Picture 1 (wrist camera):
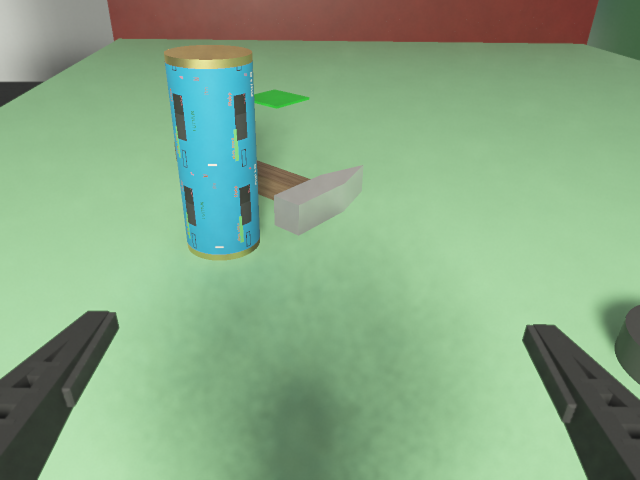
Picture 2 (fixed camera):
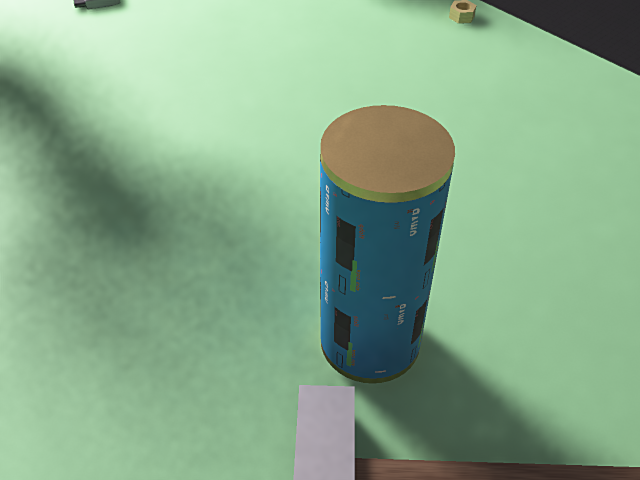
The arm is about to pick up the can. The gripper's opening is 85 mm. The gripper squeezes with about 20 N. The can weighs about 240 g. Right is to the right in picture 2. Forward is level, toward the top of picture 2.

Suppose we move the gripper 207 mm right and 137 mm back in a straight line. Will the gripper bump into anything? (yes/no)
no
